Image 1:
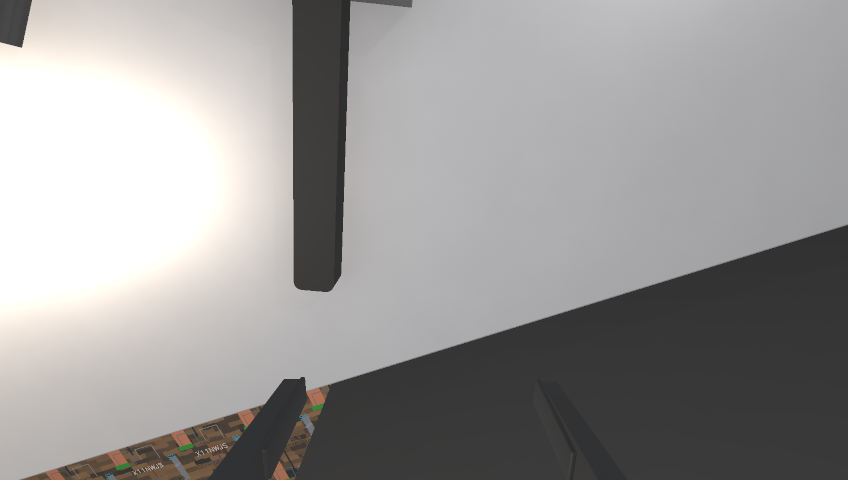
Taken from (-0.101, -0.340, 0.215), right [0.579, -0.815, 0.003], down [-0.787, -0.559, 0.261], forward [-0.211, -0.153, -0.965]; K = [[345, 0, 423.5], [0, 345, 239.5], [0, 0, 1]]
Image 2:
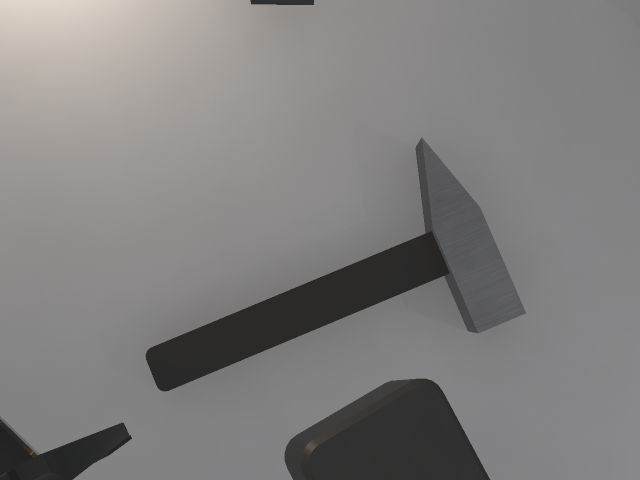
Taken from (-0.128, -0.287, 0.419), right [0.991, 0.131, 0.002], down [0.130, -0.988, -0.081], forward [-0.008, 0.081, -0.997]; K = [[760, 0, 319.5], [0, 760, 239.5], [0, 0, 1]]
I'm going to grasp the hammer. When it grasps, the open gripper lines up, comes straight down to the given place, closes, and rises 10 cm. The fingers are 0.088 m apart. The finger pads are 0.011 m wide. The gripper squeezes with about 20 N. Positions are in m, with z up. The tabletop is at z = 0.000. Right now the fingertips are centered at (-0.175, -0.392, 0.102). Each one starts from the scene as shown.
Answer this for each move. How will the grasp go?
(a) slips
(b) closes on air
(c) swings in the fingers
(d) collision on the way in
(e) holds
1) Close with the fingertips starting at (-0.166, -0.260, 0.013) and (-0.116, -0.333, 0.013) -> c
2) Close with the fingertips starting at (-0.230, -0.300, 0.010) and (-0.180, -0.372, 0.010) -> c
